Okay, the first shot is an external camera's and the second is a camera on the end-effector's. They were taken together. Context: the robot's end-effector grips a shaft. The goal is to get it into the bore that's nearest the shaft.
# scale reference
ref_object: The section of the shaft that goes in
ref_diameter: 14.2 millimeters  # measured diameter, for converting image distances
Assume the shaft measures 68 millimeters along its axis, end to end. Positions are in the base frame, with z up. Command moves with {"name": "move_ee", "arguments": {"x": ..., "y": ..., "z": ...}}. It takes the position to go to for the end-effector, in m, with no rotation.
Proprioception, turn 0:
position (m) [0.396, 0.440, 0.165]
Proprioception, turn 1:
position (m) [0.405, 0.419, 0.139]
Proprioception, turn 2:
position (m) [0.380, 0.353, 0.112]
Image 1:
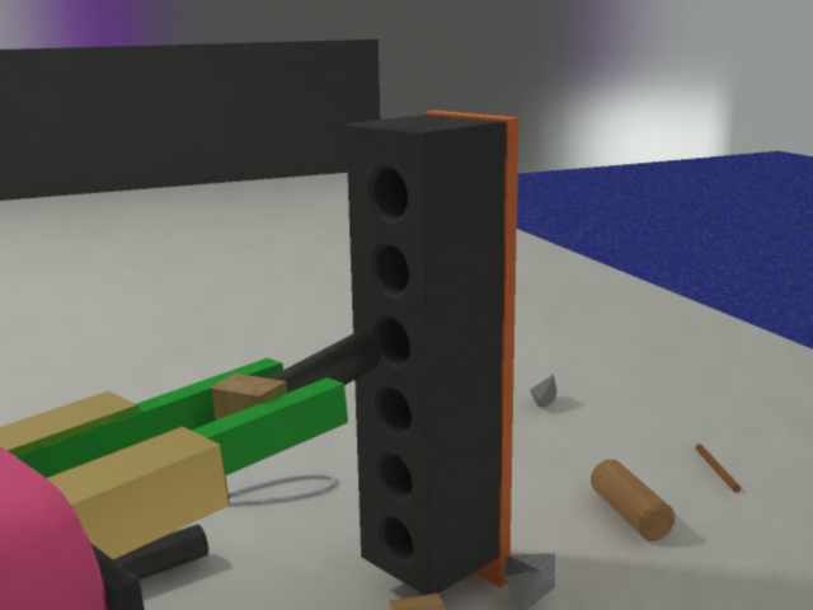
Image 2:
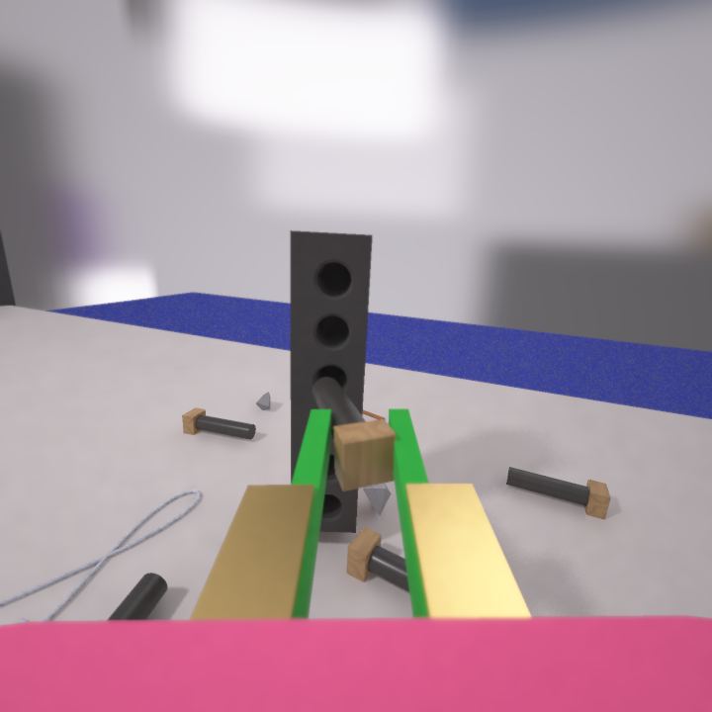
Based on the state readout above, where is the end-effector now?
[0.380, 0.353, 0.112]
